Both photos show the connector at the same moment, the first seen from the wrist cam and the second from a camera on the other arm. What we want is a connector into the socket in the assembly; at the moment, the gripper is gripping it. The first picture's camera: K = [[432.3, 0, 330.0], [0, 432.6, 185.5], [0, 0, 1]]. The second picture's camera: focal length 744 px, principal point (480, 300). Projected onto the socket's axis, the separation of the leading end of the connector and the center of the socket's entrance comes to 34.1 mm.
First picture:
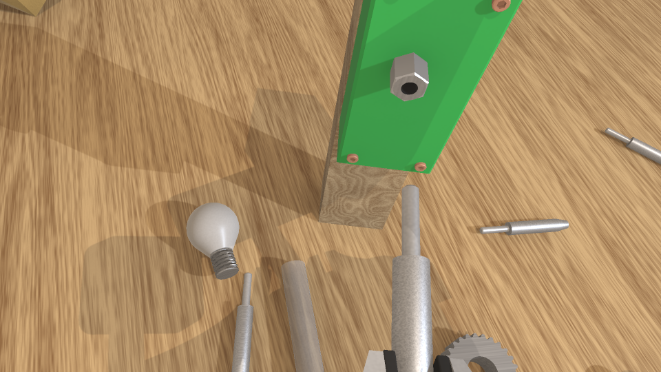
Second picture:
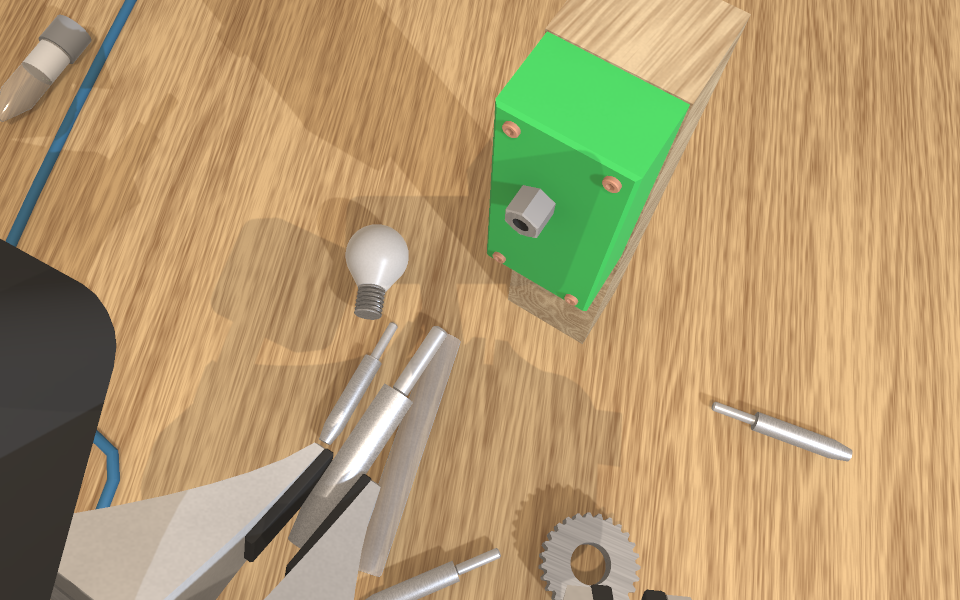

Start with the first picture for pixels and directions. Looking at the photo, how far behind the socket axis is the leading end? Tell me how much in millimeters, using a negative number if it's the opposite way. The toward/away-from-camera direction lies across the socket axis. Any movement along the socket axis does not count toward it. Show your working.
The first picture: leading end at (410, 187), socket at (409, 88)
The second picture: leading end at (441, 329), socket at (520, 224)
Let g be the gap along the axis, d the offset away from the first picture's camera, and s the offset to the right in the first picture
s ≈ -0.9 mm
In the first picture it looks 22.8 mm out along the axis: 0.69 g + 0.73 d = 22.8
In the second picture it looks 30.7 mm out along the axis: 0.91 g + 0.37 d - 0.21 s = 30.7
Solving: g = 33.8 mm, d = -0.7 mm
Answer: -0.7
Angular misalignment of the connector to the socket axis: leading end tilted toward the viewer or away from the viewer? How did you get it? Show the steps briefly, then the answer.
Leading end at (410, 187)
30 mm back along its center line: (411, 317)
If it were straight, that would be at (415, 313)
The difference has a component of 4.8 px away from the viewer
At about 1.59 px/mm, that's 4.8 / 1.59 = 3.0 mm
Its rear end leans asin(3.0 / 30) = 6° that way, so its leading end points toward the viewer
Answer: Toward
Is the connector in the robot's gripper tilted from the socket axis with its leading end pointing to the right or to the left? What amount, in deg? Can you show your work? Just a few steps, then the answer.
Leading end at (410, 187)
30 mm back along its center line: (411, 317)
If it were straight, that would be at (415, 313)
The difference has a component of 4.6 px to the left
At about 5.09 px/mm, that's 4.6 / 5.09 = 0.9 mm
Its rear end leans asin(0.9 / 30) = 2° that way, so its leading end points to the right
Answer: 2° right
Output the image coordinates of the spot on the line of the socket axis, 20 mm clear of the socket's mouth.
(412, 143)
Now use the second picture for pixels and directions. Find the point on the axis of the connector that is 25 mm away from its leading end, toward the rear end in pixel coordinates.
(381, 418)
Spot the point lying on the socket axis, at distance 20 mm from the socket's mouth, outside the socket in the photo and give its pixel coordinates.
(477, 286)
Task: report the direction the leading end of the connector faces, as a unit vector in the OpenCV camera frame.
[0.54, -0.81, 0.22]
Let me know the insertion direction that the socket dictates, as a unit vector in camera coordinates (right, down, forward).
[0.54, -0.78, 0.32]
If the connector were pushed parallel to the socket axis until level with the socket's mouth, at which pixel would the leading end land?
(516, 221)
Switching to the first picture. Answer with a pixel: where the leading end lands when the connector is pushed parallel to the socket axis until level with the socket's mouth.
(406, 86)
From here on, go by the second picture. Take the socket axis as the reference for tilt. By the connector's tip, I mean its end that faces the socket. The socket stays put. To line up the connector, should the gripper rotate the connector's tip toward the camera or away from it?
Rotate the tip 6° away from the camera.
